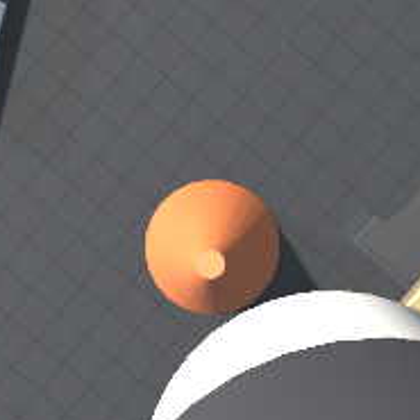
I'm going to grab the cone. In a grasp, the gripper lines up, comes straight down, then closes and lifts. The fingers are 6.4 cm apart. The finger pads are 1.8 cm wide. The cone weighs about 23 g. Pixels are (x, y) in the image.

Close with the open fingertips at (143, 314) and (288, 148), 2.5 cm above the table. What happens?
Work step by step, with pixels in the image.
Way in: clear.
The fingers overlap it by 2.1 cm from their tips.
Width at the pads: 2.2 cm
Once gripped, the pads press on it about 20° from head-on.
Weight: about 23 g
Center of mass: (211, 251), 0.3 cm horizontally from the middle of where it's gripped
The pads can hold that.
Answer: It's held firmly, and lifts cleanly.
